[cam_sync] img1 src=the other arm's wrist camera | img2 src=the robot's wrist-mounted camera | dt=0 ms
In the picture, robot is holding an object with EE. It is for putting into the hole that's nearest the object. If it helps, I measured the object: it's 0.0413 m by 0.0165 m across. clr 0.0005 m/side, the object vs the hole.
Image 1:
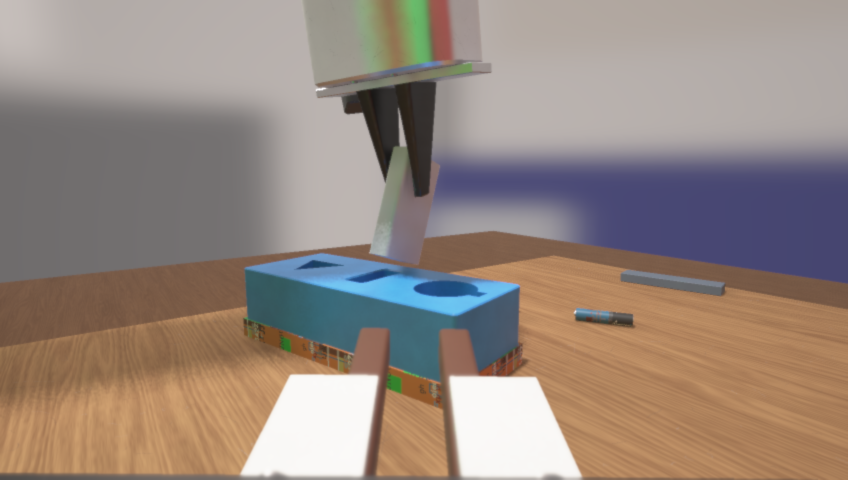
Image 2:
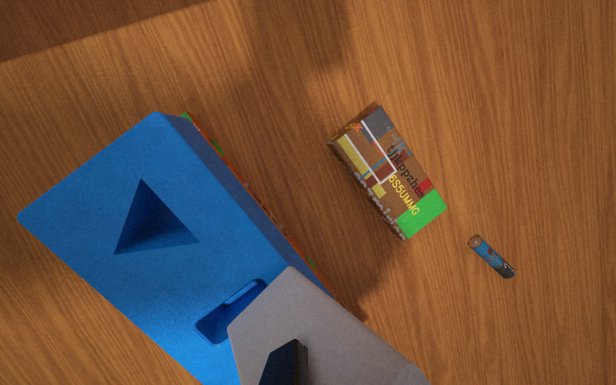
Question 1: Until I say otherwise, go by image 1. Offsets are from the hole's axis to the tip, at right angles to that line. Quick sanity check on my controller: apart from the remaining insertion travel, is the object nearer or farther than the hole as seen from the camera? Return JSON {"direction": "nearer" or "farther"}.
{"direction": "farther"}

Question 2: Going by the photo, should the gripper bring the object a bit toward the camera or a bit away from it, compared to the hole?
A bit toward the camera, 12.0 mm.

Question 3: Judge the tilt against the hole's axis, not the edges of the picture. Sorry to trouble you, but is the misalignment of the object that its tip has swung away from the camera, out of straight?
No

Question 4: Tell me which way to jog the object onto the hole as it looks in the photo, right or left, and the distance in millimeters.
Left, 14.4 millimeters

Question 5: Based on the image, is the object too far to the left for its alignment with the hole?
No

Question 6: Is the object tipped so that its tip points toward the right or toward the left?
Its tip points toward the left.
